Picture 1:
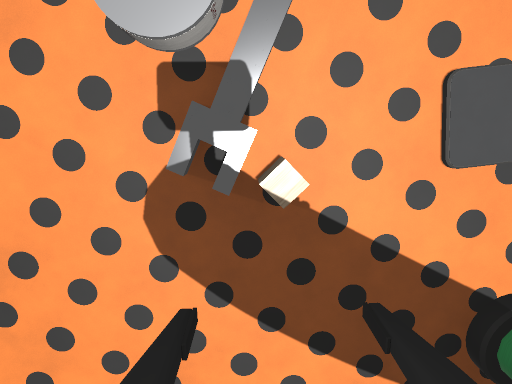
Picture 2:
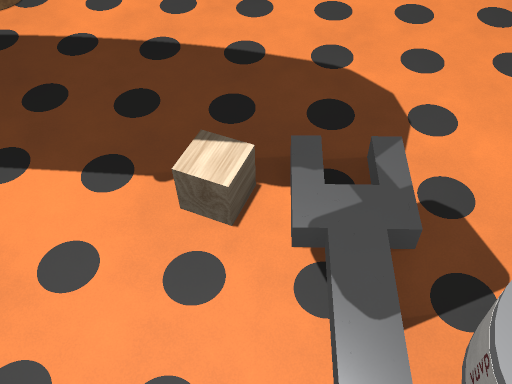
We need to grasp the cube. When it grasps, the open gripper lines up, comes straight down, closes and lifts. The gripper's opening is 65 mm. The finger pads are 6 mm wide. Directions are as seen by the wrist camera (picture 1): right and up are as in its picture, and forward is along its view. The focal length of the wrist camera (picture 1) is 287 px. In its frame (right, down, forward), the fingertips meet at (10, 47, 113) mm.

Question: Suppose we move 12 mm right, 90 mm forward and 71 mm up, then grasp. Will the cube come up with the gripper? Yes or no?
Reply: No
